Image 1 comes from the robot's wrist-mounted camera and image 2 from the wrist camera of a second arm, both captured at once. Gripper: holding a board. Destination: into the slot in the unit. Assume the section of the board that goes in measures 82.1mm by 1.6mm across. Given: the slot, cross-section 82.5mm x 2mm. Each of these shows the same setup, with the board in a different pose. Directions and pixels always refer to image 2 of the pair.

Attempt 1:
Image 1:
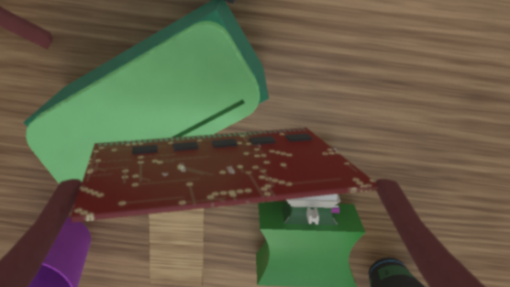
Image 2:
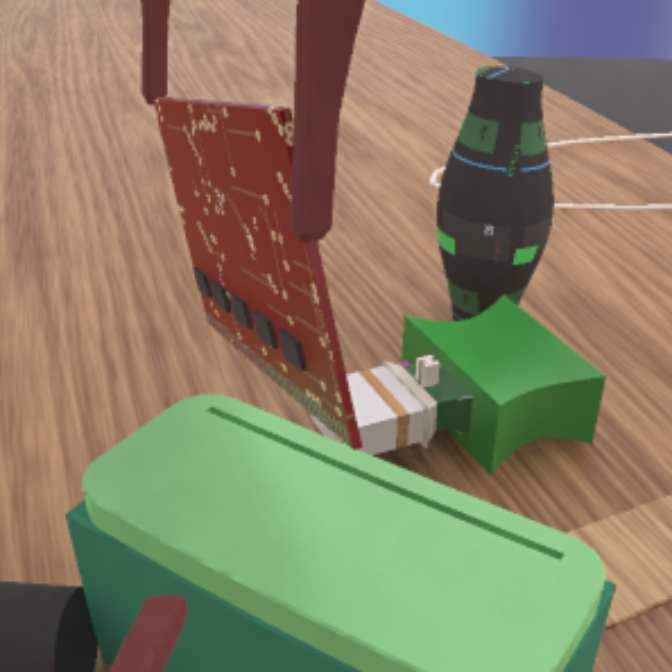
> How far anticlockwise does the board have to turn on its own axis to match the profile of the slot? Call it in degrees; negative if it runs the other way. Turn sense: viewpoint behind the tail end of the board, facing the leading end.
30
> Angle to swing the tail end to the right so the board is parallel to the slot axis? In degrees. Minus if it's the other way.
12
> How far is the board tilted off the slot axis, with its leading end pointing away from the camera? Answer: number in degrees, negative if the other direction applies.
-9
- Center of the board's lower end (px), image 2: x=270, y=374
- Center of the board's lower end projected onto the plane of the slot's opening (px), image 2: x=272, y=435
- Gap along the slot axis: 15 mm

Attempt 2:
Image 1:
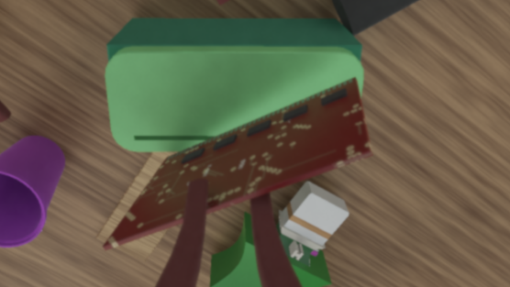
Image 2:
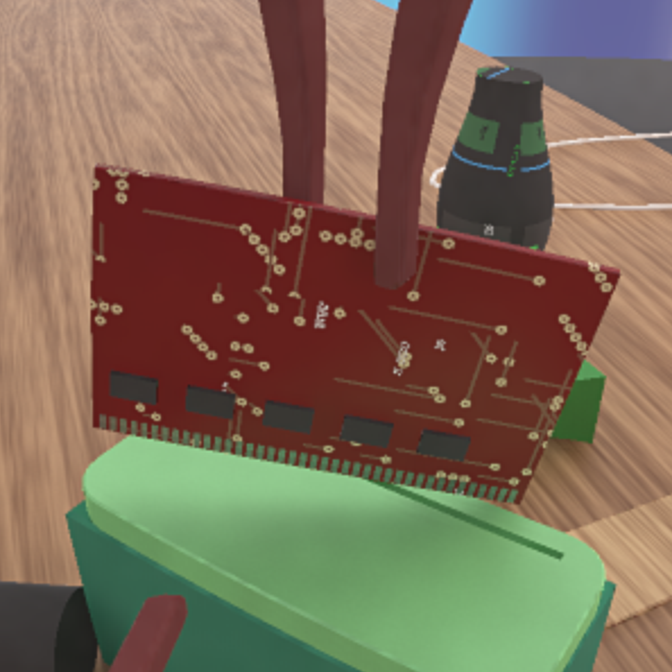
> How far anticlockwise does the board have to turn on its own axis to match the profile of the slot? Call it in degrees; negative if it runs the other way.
-30
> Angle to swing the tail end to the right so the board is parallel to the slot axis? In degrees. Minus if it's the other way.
-9
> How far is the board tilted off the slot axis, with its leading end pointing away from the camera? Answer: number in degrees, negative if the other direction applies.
8
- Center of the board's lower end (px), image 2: x=307, y=466
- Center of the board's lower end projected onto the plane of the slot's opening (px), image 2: x=307, y=494
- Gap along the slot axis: 7 mm
